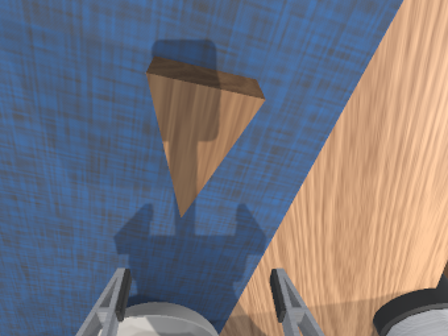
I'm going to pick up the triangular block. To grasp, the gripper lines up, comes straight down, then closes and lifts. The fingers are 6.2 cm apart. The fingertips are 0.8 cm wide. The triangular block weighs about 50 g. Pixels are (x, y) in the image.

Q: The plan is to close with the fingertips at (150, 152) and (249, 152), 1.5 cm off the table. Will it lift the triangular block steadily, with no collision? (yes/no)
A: yes
